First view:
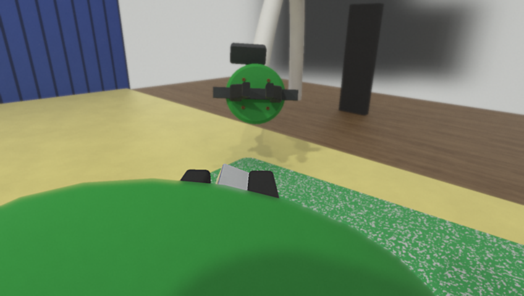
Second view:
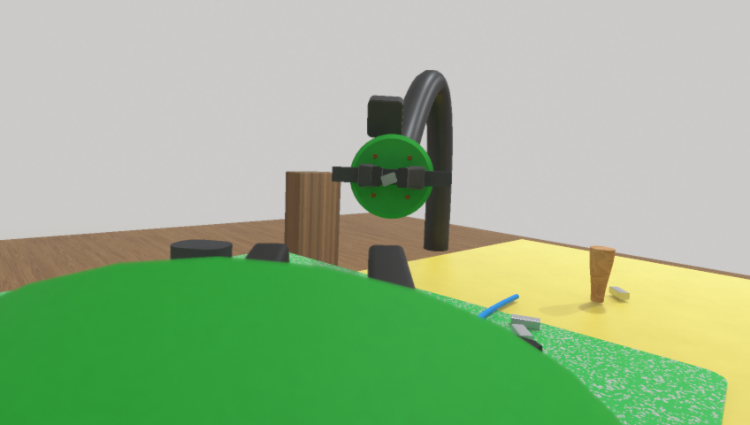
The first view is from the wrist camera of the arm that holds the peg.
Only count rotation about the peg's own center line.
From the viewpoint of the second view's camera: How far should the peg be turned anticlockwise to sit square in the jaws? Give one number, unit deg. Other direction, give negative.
-22
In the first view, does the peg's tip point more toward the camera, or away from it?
away
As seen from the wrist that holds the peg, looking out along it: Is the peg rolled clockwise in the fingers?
yes
